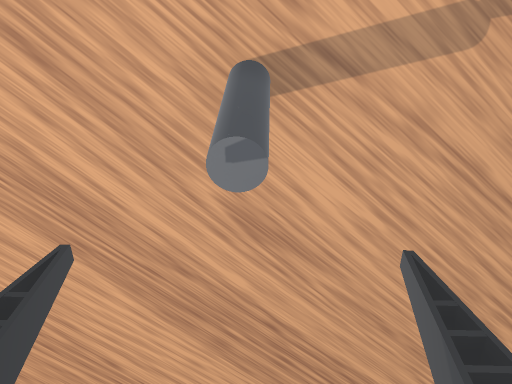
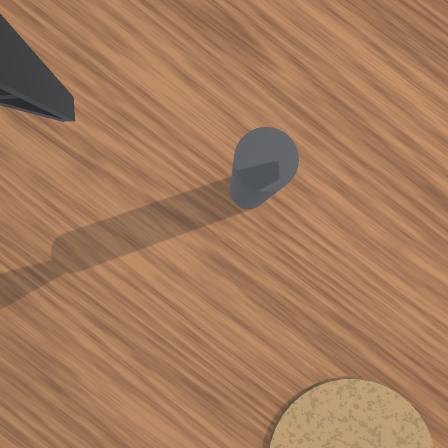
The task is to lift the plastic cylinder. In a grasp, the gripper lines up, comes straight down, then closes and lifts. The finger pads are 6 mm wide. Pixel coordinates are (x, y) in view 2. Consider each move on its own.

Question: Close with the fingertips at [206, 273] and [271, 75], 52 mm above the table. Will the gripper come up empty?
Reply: No.

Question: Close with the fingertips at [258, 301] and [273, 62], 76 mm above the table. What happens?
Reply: It's held firmly, and lifts cleanly.

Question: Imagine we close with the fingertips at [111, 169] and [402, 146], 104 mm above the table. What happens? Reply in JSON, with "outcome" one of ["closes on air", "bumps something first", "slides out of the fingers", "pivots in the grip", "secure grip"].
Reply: {"outcome": "closes on air"}
